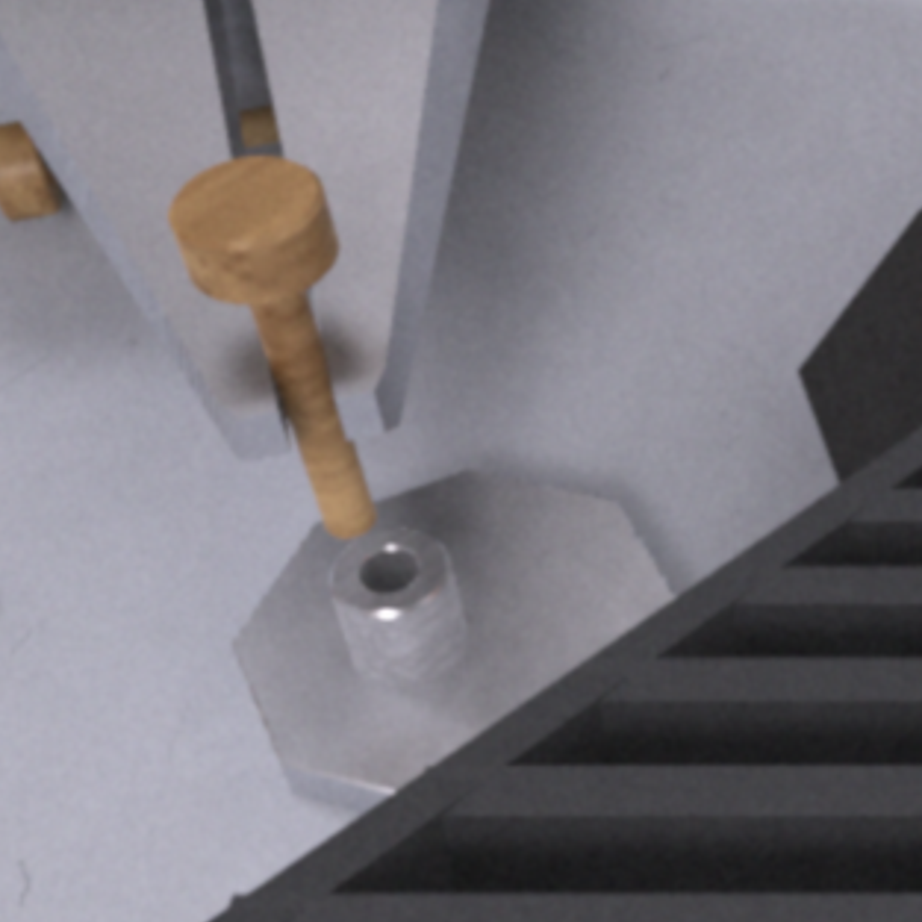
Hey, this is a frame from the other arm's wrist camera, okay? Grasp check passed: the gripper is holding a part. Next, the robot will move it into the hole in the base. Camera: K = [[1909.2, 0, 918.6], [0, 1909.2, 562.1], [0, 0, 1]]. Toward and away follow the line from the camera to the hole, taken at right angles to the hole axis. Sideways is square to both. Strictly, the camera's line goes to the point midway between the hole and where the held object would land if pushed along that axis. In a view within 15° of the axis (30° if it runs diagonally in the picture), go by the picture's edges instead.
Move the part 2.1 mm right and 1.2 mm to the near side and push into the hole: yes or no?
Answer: Yes. It's already straight, so go ahead.
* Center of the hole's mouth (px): (389, 569)
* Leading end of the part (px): (350, 519)
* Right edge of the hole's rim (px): (419, 561)
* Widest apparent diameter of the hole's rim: 62 px
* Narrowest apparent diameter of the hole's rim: 43 px
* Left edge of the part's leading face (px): (325, 526)
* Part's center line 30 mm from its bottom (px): (268, 269)
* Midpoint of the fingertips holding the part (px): (313, 426)
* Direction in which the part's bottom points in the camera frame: [0.00, 0.67, 0.74]
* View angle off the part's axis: 46 degrees
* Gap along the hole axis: 6.6 mm
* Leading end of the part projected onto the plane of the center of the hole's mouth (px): (364, 567)
